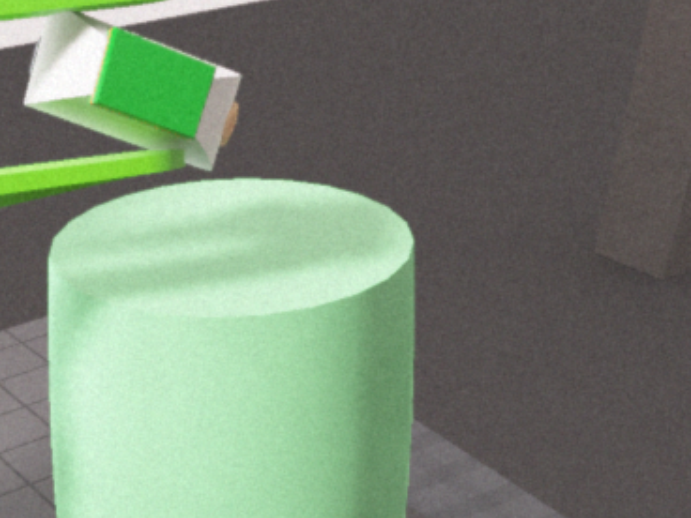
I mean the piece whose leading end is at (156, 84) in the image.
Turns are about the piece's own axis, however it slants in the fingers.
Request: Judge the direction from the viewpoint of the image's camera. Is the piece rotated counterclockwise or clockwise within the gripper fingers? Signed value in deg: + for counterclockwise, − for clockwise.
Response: -24.4
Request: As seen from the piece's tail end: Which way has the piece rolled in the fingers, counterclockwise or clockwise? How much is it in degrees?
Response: Counterclockwise, 24.4°
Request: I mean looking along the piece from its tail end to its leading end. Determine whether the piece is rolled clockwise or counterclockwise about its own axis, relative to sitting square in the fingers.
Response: Counterclockwise
